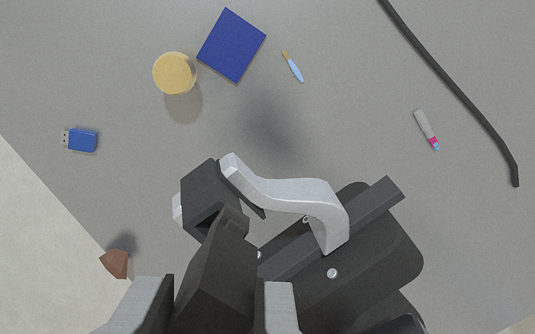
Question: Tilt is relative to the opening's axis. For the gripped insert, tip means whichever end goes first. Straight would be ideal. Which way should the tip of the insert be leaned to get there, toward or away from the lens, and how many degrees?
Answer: Toward the lens, 19°
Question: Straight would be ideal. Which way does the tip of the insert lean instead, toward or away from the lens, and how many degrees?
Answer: Away from the lens, 19°
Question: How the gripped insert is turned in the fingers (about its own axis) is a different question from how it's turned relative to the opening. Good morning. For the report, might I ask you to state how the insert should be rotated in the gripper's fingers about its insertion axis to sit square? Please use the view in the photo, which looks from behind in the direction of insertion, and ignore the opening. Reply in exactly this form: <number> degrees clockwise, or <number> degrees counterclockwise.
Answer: 32 degrees counterclockwise
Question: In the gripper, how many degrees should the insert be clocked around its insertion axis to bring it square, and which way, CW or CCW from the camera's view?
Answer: 32° CCW
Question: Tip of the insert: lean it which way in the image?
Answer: Left
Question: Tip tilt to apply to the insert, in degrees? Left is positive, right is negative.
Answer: +9°
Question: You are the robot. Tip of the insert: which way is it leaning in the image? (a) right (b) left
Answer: a
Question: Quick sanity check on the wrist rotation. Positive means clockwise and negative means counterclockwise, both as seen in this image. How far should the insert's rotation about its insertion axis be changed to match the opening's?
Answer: 19°
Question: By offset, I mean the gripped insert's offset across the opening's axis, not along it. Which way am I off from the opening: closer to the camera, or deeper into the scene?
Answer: Closer to the camera.
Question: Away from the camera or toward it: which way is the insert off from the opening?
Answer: toward
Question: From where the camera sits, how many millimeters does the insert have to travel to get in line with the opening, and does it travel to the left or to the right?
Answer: 6 mm, to the left
